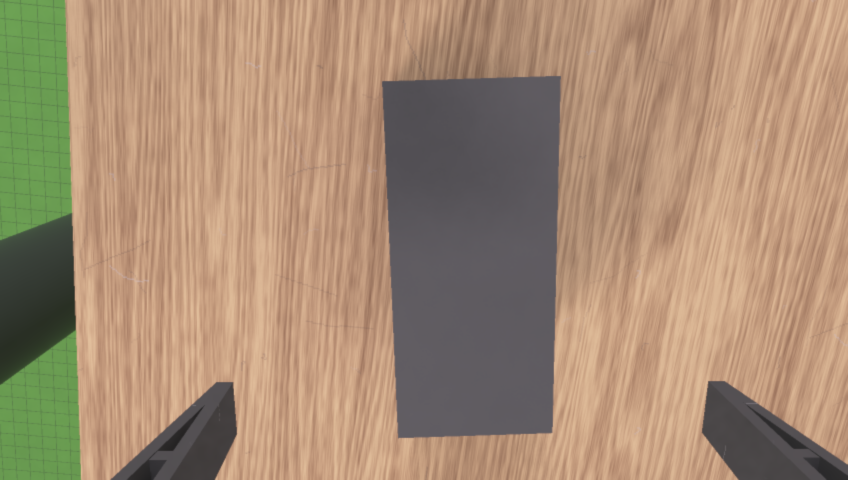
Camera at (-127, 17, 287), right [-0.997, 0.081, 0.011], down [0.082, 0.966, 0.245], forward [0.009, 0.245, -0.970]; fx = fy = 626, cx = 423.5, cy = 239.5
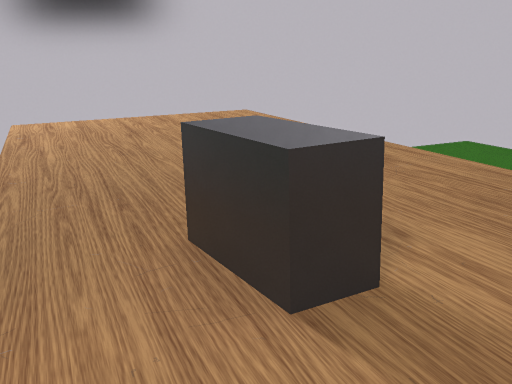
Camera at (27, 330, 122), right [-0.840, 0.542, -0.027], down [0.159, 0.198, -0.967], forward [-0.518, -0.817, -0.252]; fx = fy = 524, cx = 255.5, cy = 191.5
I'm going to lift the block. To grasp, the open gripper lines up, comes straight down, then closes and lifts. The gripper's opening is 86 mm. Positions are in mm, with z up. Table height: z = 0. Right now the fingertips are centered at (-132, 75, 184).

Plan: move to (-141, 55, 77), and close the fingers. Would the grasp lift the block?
Yes

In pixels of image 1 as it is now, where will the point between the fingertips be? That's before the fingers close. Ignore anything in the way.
(466, 194)

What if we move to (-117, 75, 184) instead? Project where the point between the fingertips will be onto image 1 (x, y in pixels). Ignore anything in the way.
(389, 414)

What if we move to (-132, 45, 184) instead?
(459, 246)

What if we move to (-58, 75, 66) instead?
(242, 260)

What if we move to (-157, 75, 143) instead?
(559, 315)

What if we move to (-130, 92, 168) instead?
(460, 438)

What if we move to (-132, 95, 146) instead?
(463, 401)

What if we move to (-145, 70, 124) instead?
(499, 274)
